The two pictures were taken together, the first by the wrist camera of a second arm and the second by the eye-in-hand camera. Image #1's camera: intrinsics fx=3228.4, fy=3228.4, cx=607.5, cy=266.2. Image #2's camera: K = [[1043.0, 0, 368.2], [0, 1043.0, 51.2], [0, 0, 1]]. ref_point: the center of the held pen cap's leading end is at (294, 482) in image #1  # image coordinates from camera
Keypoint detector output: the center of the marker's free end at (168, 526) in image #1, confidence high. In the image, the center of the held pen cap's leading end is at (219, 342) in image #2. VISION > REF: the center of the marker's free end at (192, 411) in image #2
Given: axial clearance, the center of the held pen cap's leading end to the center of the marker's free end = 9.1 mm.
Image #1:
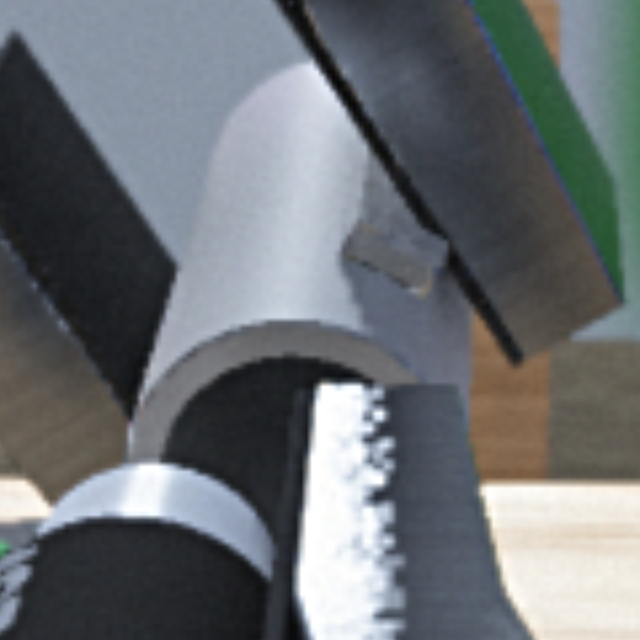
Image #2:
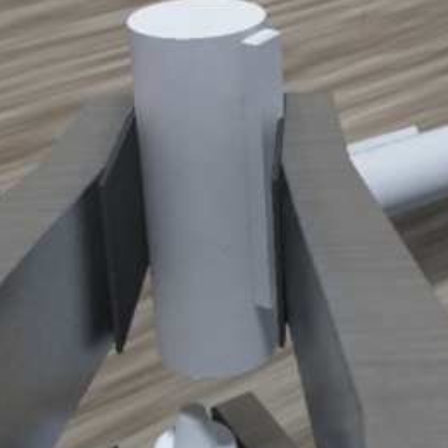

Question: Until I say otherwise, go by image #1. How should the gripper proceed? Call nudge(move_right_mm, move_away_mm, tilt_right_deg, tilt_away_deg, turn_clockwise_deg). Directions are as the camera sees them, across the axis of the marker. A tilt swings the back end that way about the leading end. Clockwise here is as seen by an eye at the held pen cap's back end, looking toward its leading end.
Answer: nudge(-5.9, -0.1, 0, 0, 0)
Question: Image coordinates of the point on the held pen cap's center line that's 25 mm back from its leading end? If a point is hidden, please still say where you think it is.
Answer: (322, 321)
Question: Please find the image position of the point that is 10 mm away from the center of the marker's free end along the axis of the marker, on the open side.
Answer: (188, 451)
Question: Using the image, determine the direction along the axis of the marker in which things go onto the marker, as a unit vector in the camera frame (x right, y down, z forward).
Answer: [0.02, 0.33, -0.94]
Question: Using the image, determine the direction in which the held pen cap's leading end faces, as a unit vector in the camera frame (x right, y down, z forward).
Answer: [0.02, 0.33, -0.94]
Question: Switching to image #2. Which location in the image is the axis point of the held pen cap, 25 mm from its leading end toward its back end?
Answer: (209, 193)
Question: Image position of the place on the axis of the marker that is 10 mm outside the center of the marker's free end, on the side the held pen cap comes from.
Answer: (187, 354)
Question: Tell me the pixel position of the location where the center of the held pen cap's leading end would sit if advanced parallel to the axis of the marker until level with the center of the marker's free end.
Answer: (222, 392)
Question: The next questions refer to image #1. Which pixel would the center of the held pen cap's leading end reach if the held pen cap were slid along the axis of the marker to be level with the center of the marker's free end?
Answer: (282, 551)
